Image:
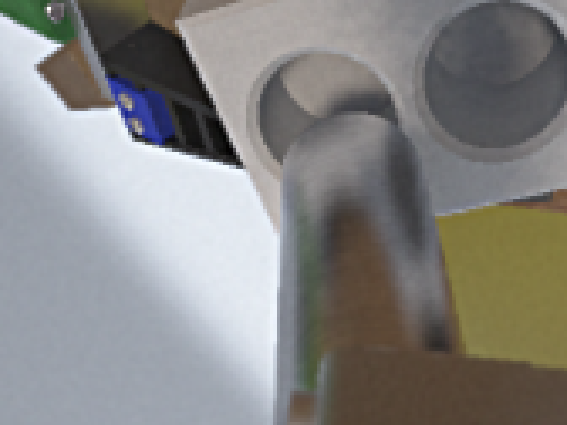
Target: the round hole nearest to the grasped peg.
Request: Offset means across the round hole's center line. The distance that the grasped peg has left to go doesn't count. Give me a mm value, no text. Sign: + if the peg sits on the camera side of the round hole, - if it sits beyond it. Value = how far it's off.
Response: -3.9

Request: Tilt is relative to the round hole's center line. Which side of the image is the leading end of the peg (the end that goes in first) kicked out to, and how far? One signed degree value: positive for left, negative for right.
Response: 6°

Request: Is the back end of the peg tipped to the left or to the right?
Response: right

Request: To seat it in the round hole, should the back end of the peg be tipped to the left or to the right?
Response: left

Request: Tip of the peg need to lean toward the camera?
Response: Yes

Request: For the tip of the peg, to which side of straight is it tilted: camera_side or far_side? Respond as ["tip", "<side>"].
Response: ["tip", "far_side"]

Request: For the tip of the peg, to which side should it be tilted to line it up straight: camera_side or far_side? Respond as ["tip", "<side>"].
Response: ["tip", "camera_side"]

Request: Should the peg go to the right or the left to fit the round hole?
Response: It should go to the left.
